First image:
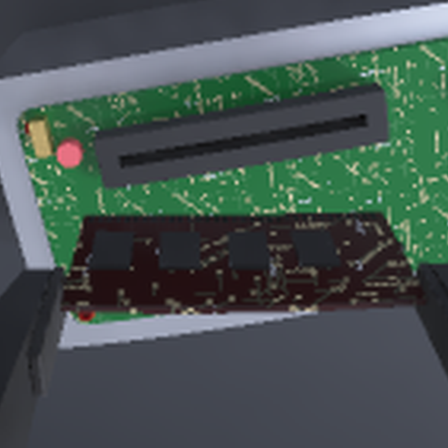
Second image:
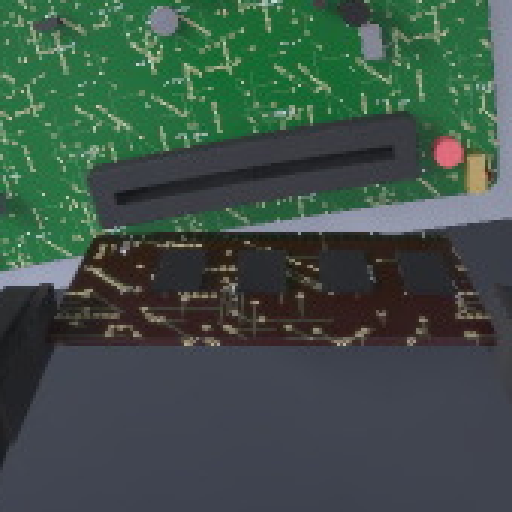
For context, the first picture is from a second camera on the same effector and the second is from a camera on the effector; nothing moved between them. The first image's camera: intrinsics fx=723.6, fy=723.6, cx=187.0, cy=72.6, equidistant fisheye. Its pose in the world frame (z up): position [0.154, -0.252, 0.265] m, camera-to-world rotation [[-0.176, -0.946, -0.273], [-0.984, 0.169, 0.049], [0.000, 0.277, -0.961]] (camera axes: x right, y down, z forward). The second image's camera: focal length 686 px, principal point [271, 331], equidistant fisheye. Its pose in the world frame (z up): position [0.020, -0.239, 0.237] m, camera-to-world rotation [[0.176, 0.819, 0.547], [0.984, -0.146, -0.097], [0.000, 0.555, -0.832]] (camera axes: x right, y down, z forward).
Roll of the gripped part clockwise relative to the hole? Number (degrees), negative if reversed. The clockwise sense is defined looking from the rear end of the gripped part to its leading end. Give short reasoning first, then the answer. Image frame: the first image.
Across its leading end, its midline runs from [90, 216] to [376, 213]
Matched to the hole, that would run from [94, 238] to [376, 191]
So it's rolled about 10° clockwise
Answer: 10

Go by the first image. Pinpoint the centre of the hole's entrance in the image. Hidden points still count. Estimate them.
[243, 141]

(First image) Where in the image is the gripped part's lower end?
[235, 217]

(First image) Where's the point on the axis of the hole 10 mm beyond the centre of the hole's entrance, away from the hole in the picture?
[246, 155]

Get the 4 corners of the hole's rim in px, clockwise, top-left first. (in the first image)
[117, 156], [366, 113], [368, 126], [120, 168]

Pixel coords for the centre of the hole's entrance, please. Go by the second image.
[251, 173]

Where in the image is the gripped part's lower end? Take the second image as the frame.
[271, 235]

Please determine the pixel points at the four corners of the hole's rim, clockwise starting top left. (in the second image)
[113, 192], [392, 144], [394, 158], [117, 205]

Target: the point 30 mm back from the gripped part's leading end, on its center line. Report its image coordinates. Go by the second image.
[271, 317]

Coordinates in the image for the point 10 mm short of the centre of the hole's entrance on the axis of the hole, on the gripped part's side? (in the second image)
[250, 188]

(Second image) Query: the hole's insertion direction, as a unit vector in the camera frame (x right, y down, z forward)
[0.00, -0.56, 0.83]

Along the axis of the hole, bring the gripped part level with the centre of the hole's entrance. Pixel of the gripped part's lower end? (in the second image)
[271, 164]

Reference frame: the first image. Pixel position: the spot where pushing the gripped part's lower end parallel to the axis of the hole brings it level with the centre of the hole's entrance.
[226, 150]

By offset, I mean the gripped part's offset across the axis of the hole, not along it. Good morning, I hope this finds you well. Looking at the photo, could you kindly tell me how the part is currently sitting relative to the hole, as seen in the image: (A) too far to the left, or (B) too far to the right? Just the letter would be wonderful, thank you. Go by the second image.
B

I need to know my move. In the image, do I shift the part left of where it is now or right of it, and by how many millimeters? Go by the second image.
Left of it, 4.7 mm
